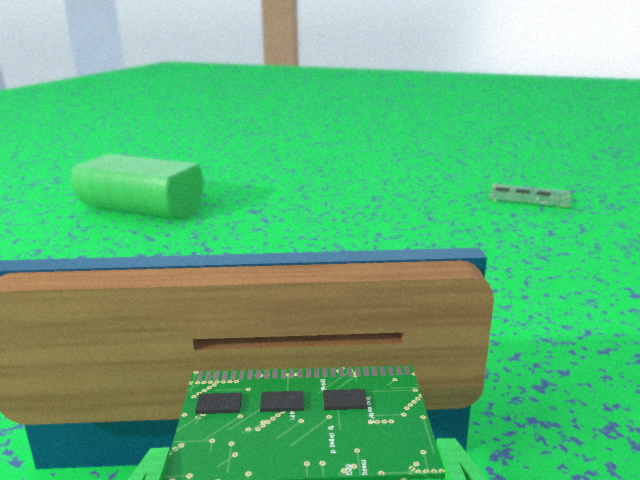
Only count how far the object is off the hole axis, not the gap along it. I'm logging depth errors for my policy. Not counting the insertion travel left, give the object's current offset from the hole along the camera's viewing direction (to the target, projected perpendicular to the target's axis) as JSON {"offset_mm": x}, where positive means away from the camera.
{"offset_mm": 1}
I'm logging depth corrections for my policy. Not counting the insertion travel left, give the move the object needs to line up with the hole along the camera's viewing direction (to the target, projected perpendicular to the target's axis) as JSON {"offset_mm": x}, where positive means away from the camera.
{"offset_mm": -1}
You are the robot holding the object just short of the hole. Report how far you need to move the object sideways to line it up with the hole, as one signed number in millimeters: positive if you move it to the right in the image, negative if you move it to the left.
-1 mm
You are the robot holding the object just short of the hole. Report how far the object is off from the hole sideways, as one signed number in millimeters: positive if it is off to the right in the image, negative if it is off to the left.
+1 mm
